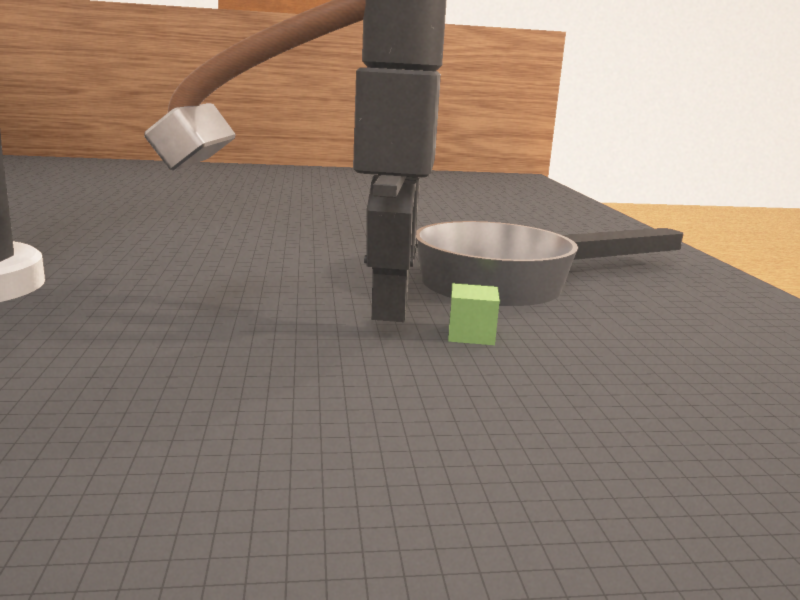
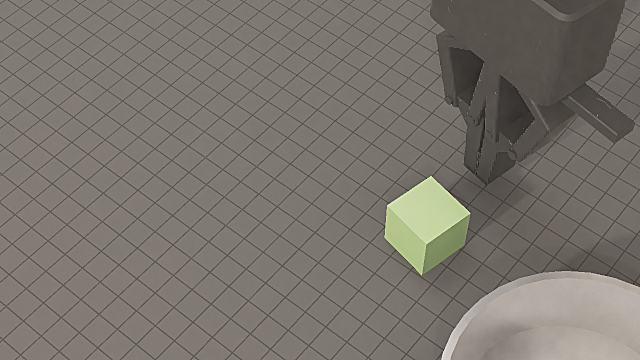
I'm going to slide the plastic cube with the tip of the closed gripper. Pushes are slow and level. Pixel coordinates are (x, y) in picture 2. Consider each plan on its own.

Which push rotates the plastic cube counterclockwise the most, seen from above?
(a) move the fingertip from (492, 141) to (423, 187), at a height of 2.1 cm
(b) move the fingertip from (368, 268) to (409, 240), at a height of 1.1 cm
(a)

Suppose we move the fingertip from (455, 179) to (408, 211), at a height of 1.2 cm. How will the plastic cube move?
It slides, and turns counterclockwise by about 35° (seen from above).

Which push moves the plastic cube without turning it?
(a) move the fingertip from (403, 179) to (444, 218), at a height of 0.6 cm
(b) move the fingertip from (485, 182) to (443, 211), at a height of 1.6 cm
(b)
